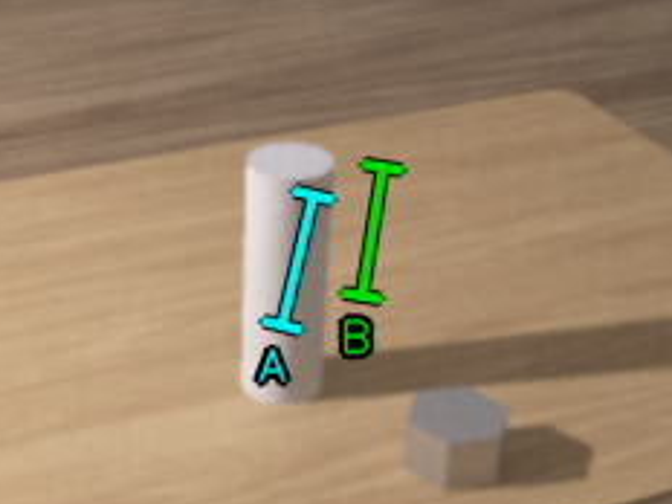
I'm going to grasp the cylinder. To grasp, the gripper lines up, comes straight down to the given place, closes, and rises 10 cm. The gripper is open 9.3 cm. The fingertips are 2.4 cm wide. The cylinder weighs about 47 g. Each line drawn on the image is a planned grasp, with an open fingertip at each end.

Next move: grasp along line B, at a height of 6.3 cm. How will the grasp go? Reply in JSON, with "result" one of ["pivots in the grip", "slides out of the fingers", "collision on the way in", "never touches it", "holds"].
{"result": "never touches it"}
